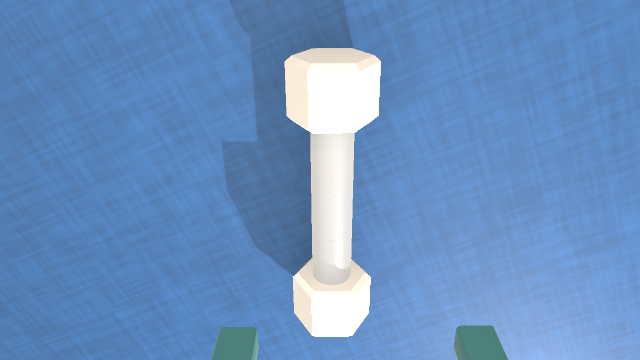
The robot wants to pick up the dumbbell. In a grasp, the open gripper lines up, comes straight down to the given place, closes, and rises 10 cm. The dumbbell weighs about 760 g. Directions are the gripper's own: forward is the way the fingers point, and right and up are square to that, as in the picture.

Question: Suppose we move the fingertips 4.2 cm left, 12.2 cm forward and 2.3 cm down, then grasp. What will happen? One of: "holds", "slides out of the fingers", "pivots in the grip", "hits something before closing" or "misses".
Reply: hits something before closing
